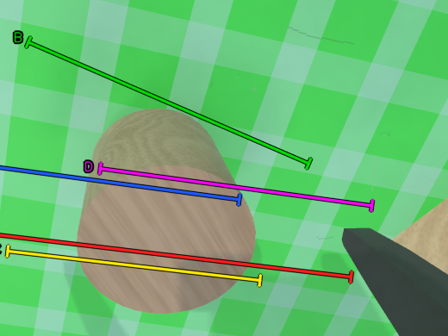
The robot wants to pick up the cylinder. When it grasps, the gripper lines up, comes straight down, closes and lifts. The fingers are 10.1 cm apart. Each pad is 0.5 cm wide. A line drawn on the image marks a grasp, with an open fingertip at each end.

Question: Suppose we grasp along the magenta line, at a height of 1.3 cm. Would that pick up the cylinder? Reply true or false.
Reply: false
